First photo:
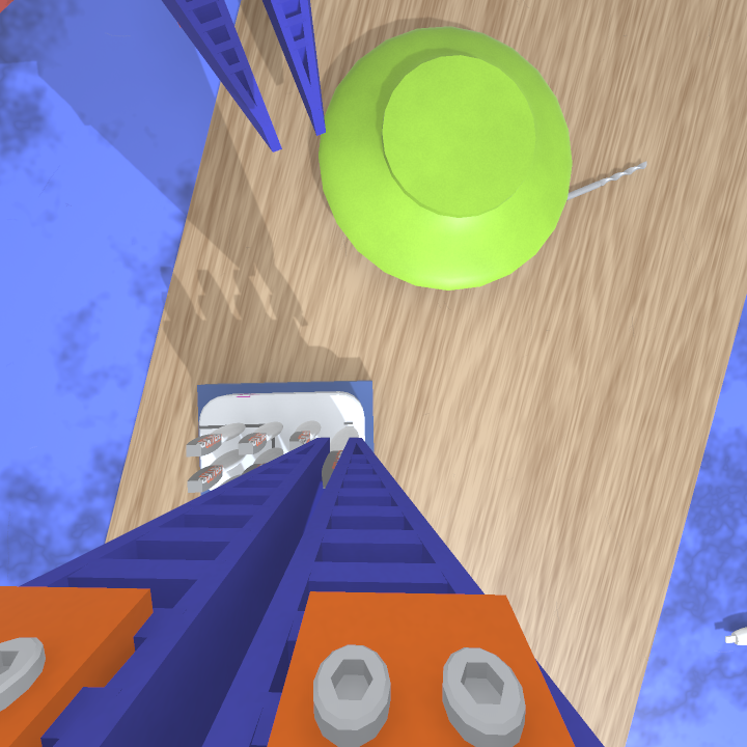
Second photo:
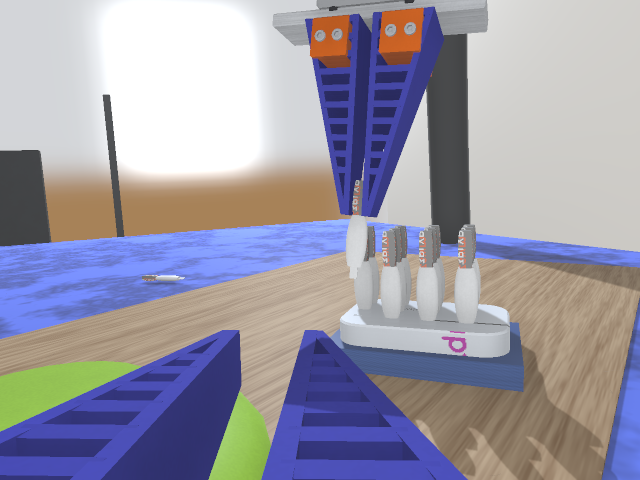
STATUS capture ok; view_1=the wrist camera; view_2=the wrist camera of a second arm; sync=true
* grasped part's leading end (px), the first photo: (349, 426)
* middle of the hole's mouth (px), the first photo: (348, 423)
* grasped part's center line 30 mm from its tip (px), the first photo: (339, 456)
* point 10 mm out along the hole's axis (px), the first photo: (347, 427)
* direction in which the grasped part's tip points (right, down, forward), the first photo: [0.03, -0.14, 0.99]
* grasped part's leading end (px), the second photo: (353, 278)
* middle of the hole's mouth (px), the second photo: (357, 315)
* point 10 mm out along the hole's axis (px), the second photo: (356, 294)
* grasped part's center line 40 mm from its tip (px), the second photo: (360, 192)
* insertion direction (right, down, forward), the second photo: [0.05, 0.99, 0.12]
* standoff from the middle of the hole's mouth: 18 mm
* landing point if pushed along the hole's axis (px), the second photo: (354, 316)
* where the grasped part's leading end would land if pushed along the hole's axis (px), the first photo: (350, 419)
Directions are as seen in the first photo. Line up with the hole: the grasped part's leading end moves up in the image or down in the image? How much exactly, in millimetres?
down, 2 mm
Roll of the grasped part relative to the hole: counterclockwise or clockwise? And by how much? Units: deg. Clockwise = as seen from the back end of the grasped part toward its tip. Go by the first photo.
Can't tell exactly from this view: probably between 11° clockwise and 21° counterclockwise. I'd look again from closer, or from another side.
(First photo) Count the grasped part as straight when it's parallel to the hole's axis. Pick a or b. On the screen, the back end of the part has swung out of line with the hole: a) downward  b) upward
a
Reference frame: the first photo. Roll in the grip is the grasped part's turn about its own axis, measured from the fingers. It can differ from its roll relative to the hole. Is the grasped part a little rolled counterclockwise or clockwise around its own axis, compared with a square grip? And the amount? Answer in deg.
Can't tell exactly from this view: somewhere between 4° clockwise and 28° counterclockwise. A closer look or another angle would help.
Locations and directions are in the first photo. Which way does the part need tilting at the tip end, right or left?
Left
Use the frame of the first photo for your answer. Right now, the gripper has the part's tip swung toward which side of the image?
Right
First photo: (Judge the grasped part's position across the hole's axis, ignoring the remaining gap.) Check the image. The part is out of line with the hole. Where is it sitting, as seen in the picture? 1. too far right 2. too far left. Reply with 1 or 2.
1
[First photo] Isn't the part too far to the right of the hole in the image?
Yes
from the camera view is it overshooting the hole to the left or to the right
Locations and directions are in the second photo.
to the left
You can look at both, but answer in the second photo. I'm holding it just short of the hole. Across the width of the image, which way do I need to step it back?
To the right.
